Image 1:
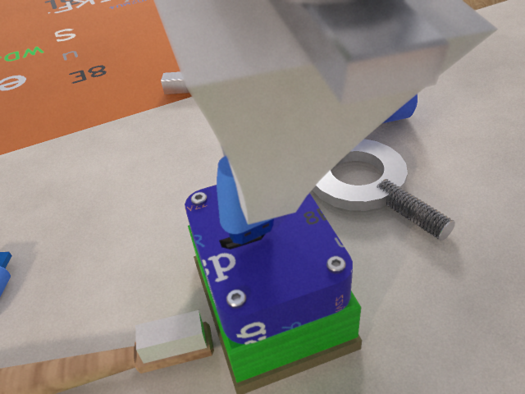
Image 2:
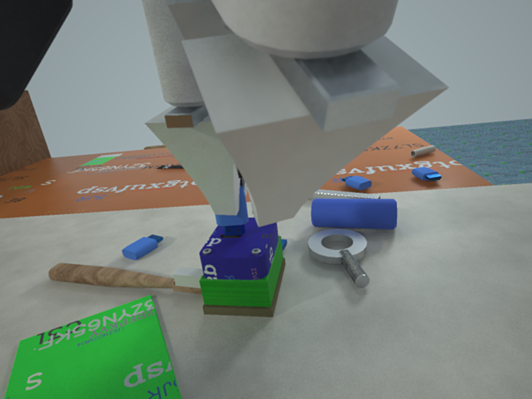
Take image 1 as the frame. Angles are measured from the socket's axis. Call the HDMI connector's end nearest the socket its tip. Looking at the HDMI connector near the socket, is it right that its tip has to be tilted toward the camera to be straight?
Yes
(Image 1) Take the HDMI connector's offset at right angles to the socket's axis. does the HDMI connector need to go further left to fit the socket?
yes
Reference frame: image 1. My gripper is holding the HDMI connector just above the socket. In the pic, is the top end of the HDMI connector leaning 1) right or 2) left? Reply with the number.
1
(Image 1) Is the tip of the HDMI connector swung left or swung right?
It's swung left.
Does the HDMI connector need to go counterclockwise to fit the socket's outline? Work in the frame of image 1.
No
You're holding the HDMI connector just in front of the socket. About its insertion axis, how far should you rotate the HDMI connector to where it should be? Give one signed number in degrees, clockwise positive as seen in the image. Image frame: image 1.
+10°
